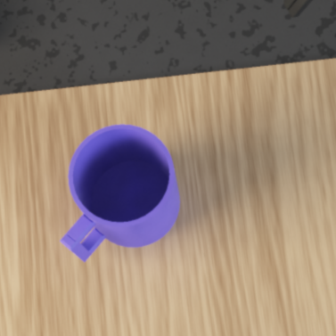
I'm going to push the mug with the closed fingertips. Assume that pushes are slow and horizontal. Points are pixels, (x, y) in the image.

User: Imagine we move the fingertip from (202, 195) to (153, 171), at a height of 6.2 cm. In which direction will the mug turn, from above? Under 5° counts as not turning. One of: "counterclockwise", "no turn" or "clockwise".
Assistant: counterclockwise

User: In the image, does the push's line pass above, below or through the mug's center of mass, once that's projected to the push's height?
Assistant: Above it

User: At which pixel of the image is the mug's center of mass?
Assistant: (124, 196)

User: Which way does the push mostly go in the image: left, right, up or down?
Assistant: left
